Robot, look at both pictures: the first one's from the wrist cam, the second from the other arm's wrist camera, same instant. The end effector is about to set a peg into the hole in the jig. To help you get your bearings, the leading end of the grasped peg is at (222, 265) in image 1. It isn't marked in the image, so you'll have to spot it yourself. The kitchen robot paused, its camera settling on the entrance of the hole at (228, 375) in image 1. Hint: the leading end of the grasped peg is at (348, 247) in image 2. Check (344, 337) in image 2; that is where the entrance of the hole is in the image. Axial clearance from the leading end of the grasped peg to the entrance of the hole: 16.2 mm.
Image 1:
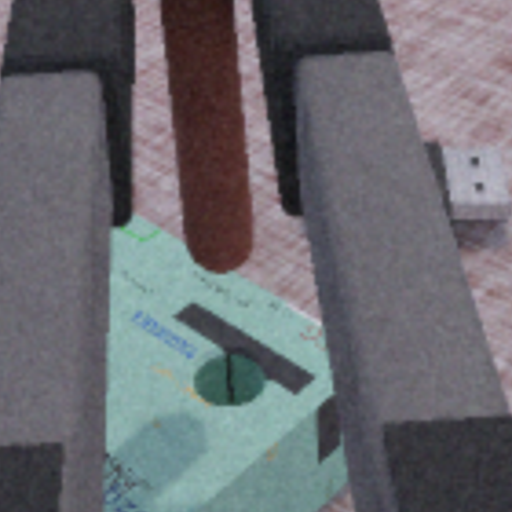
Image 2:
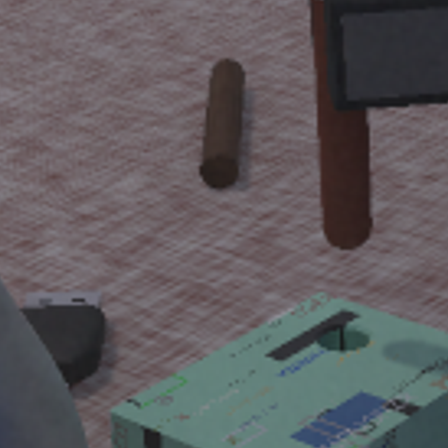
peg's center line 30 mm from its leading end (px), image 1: (199, 30)
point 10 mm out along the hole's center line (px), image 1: (224, 304)
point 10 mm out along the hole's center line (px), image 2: (341, 283)
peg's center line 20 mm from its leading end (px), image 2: (343, 133)
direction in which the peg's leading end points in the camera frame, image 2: [0.05, 0.90, 0.43]
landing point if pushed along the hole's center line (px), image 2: (352, 336)
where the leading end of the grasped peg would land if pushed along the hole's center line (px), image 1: (230, 383)
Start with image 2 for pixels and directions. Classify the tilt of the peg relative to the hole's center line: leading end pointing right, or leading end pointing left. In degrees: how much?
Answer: 0°
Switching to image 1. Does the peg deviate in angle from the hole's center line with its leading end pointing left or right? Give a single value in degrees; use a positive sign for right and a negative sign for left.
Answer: 2
